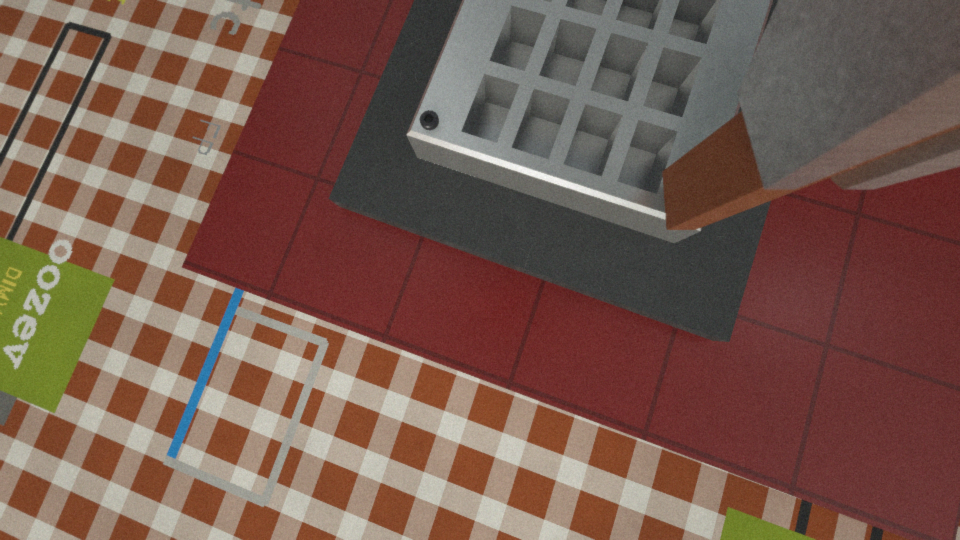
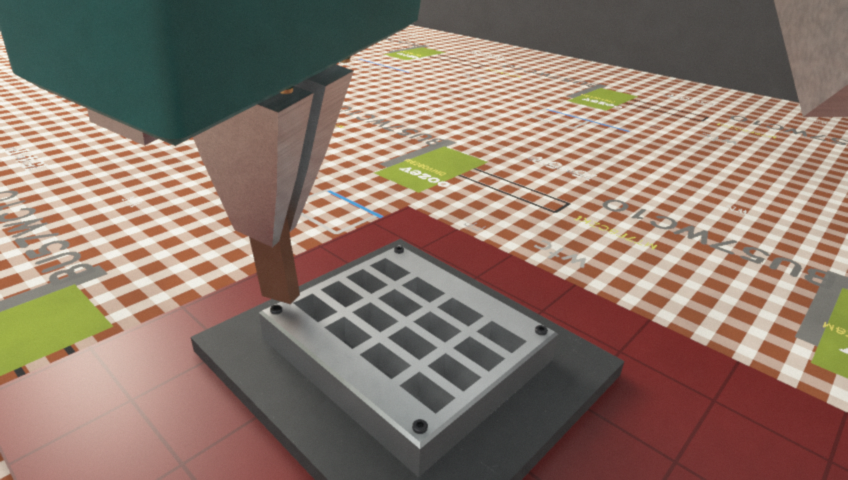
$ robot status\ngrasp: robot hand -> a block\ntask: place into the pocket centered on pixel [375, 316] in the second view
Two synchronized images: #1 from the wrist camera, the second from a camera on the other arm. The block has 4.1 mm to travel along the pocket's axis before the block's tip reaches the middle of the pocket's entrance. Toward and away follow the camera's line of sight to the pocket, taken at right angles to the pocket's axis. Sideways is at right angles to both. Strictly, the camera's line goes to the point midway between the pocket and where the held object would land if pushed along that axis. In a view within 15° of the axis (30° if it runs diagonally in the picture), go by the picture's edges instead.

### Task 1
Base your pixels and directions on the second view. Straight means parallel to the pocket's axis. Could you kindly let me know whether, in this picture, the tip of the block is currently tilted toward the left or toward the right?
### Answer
The tip is tilted toward the right.
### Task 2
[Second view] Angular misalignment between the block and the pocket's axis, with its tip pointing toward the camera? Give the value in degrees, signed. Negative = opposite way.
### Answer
-3
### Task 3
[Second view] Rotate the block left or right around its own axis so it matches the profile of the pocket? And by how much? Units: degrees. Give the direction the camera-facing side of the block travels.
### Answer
Left, 21°
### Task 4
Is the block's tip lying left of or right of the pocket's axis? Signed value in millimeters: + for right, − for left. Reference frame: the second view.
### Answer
-40.2
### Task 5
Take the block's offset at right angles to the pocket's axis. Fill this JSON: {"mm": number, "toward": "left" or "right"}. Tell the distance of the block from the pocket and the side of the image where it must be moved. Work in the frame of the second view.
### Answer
{"mm": 40.2, "toward": "right"}
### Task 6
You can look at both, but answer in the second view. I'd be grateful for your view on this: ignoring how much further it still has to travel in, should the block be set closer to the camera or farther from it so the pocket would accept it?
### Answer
closer
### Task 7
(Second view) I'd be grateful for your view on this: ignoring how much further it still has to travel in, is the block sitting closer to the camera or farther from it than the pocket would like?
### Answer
farther
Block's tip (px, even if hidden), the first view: [676, 201]
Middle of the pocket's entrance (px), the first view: [619, 66]
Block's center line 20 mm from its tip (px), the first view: [731, 170]
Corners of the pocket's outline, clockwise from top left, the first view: [611, 32], [648, 42], [628, 101], [590, 90]
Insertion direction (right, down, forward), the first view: [0.07, 0.14, 0.99]
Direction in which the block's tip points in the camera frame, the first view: [0.00, 0.12, 0.99]
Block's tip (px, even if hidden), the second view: [281, 297]
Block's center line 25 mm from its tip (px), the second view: [272, 250]
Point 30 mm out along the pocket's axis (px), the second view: [374, 259]
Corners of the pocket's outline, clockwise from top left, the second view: [351, 312], [370, 302], [398, 321], [380, 332]
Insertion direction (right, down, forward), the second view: [-0.04, 0.86, 0.51]
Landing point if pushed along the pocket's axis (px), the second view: [282, 304]
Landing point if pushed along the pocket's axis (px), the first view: [669, 206]
